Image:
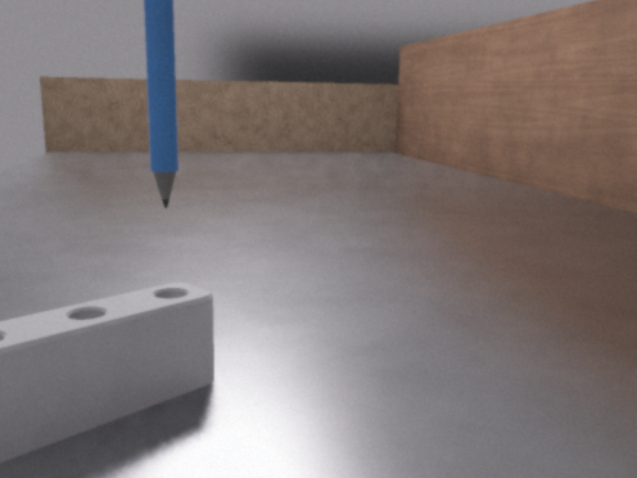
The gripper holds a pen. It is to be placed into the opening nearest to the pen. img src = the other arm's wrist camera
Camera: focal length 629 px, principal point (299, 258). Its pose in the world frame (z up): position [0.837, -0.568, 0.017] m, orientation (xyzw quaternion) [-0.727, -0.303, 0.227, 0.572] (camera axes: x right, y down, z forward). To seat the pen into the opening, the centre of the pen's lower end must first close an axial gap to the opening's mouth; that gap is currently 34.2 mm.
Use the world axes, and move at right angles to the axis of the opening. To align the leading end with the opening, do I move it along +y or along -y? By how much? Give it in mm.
+y, 0.5 mm
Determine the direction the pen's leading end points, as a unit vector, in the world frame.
[0.00, 0.00, -1.00]
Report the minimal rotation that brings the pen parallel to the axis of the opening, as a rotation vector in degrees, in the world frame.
[0, 0, 0]
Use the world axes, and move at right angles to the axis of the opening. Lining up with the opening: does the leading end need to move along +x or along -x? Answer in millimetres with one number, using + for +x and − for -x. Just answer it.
0.7
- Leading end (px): (165, 207)
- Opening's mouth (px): (170, 293)
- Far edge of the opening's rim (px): (170, 288)
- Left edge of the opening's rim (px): (154, 293)
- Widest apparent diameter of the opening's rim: 32 px
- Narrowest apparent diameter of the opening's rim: 9 px
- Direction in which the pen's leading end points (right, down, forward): [-0.02, 0.97, 0.24]
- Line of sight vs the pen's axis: 81°
